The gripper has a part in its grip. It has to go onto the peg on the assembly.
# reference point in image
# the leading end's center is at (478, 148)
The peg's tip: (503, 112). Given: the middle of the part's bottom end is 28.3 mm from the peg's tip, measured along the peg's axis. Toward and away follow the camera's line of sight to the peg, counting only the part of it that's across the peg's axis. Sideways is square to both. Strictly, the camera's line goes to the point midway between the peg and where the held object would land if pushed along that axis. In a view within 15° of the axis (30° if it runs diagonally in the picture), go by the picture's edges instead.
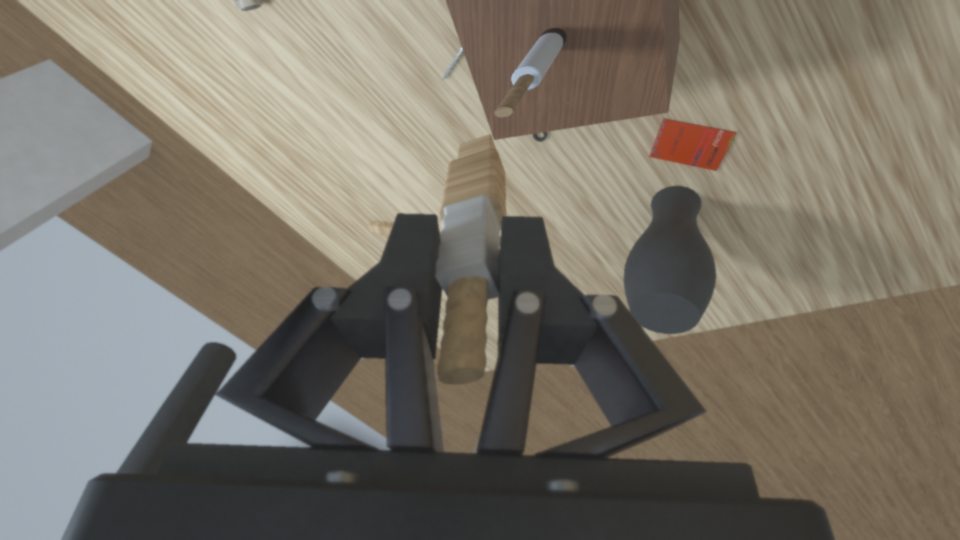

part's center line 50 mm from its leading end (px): (472, 232)
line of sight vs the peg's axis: 32.5 degrees
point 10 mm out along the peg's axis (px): (495, 124)
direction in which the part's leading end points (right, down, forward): [0.03, -0.67, 0.74]
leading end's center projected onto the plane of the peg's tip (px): (503, 112)
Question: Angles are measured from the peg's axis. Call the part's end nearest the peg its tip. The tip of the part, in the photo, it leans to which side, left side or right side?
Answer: left
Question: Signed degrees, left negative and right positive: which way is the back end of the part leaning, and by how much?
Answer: +12.9°
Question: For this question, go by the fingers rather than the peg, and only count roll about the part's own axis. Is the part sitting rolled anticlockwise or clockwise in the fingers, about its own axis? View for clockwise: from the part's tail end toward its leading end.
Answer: anticlockwise
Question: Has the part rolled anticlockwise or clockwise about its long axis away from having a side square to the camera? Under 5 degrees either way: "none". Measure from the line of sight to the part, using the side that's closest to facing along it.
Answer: anticlockwise
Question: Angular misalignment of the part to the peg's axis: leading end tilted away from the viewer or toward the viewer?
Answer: away
